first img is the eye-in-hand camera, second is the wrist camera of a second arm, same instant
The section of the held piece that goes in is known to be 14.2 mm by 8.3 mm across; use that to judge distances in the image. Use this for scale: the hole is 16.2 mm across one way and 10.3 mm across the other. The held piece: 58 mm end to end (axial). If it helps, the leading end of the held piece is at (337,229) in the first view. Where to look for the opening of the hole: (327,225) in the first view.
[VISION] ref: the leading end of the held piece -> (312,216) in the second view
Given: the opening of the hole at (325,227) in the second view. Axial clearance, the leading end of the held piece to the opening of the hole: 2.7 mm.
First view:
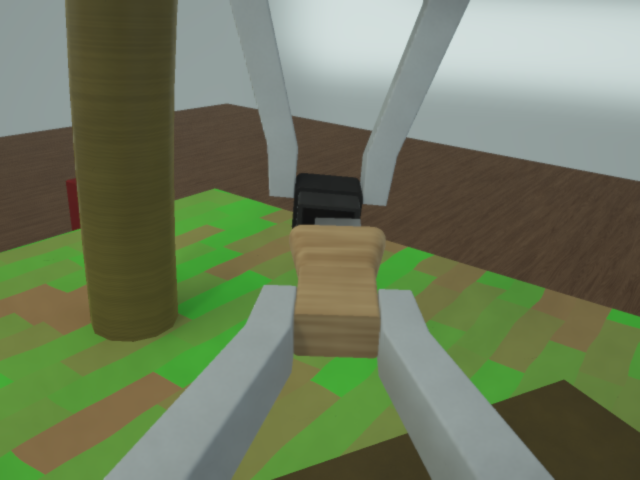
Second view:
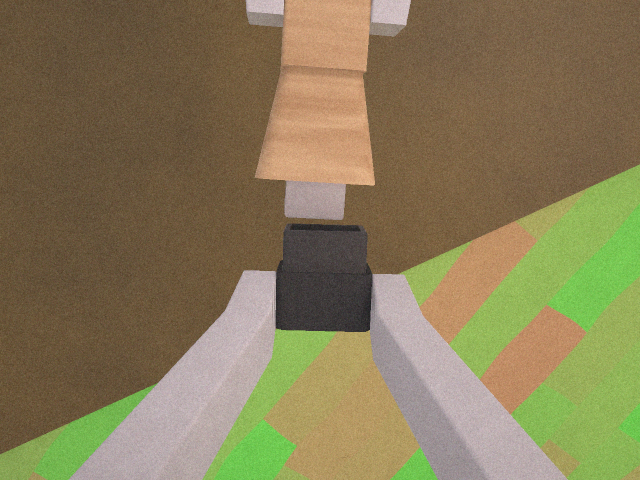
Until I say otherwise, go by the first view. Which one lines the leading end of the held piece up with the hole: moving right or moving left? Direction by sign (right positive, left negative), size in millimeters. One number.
-3.1
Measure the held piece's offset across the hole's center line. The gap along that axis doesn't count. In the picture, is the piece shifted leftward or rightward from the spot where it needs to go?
It's shifted rightward.
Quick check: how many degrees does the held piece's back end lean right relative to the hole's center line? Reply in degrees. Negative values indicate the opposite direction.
-2
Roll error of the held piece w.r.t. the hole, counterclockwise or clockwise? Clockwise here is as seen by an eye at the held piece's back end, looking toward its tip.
counterclockwise
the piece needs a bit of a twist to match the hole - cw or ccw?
cw
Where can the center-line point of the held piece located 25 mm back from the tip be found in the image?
(337,267)
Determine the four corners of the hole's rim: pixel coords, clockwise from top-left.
(303,208), (354,213), (350,241), (301,237)
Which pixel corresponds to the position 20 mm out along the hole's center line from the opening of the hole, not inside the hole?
(328,254)
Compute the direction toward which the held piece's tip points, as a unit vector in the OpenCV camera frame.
[0.03, -0.44, 0.90]
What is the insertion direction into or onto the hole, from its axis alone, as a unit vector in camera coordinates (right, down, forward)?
[-0.01, -0.45, 0.89]
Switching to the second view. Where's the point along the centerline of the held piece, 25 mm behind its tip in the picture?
(319,113)
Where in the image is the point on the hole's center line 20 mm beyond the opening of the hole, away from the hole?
(327,146)
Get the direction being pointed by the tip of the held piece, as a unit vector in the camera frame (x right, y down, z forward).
[-0.07, 0.99, 0.15]
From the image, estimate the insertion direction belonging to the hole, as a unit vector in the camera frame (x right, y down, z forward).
[-0.03, 0.99, 0.15]
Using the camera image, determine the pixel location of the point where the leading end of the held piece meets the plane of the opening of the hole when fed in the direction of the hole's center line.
(312,227)
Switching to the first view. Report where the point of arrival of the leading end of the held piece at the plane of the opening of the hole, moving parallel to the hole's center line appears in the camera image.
(337,226)
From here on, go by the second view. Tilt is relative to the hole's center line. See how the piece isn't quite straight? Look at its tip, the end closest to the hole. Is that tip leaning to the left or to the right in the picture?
Left
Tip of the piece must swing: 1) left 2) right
2
